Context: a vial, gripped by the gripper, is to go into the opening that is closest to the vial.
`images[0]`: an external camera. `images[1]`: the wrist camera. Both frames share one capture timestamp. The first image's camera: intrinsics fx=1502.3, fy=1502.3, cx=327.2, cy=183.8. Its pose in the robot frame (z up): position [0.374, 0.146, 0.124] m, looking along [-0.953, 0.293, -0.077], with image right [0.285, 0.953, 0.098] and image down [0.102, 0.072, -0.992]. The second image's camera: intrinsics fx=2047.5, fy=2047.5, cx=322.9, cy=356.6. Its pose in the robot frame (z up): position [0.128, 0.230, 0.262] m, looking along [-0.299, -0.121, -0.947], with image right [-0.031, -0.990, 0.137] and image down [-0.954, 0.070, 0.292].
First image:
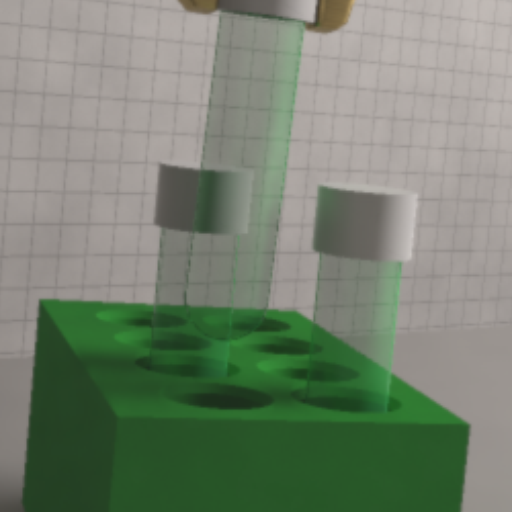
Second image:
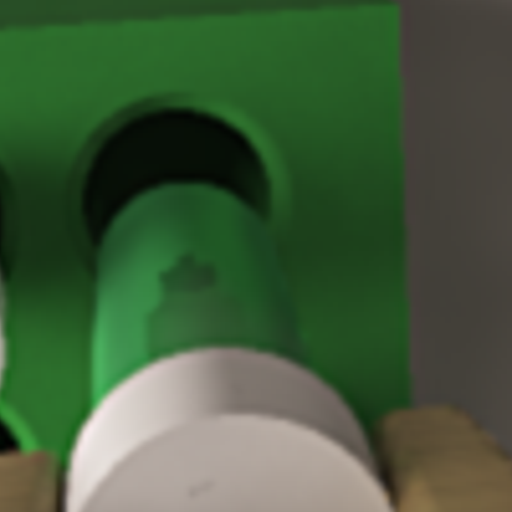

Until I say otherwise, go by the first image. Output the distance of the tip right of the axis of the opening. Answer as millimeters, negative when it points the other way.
-0.1
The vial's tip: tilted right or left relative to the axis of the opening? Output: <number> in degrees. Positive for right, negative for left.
-2
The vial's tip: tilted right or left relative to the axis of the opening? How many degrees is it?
Left, 2°
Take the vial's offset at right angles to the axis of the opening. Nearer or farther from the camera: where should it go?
nearer
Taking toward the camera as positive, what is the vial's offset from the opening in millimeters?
-2.2 mm
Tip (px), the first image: (221,339)
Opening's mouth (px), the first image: (216,395)
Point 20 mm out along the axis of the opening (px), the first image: (226,298)
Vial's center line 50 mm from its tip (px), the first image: (252,96)
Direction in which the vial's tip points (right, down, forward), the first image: [-0.13, 0.99, 0.07]
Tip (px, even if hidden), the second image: (184,252)
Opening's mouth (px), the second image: (179,205)
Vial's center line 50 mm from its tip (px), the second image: (210,416)
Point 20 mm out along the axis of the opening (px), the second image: (194,252)
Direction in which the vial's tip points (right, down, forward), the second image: [-0.10, -0.30, 0.95]
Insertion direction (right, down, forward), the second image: [-0.14, -0.29, 0.95]
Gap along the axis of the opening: 11.2 mm
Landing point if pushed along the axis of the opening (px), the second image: (176,226)
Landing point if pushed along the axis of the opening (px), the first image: (216,393)
